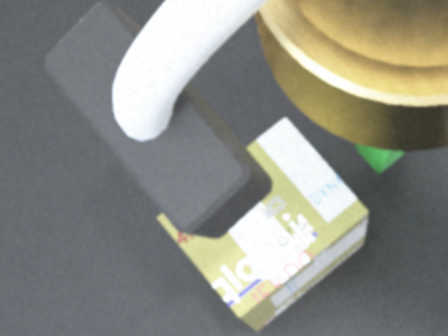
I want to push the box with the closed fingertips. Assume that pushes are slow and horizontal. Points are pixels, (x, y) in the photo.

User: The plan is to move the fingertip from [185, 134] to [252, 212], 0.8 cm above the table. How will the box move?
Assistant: It slides along with almost no turn.
